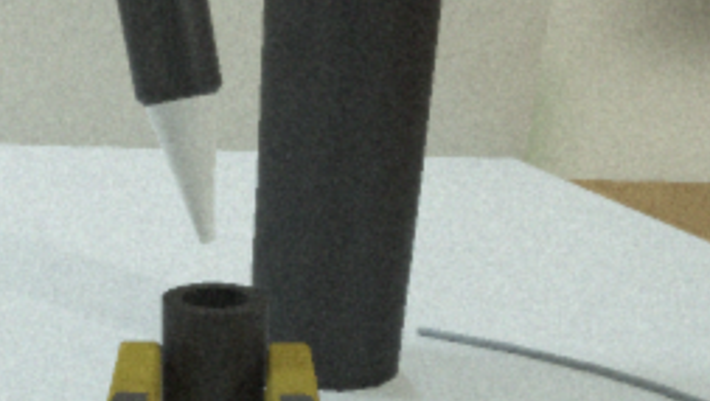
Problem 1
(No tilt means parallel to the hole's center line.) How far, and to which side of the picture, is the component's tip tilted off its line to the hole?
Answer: 11.3° to the right

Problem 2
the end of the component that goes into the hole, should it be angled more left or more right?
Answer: left

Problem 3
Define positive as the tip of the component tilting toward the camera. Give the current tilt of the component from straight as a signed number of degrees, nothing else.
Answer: 7.9

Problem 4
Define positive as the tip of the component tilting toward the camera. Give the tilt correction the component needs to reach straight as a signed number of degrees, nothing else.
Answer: -7.9

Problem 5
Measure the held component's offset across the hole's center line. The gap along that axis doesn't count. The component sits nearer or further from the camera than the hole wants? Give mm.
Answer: Nearer, 10.7 mm.

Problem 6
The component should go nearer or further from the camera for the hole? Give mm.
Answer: Further, 10.7 mm.

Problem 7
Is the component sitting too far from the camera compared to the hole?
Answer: No

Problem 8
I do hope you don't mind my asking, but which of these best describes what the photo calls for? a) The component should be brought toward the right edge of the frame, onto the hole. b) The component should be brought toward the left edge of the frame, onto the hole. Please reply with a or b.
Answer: a

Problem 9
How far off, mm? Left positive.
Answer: 1.2 mm

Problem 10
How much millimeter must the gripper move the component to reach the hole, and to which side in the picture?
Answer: 1.2 mm to the right
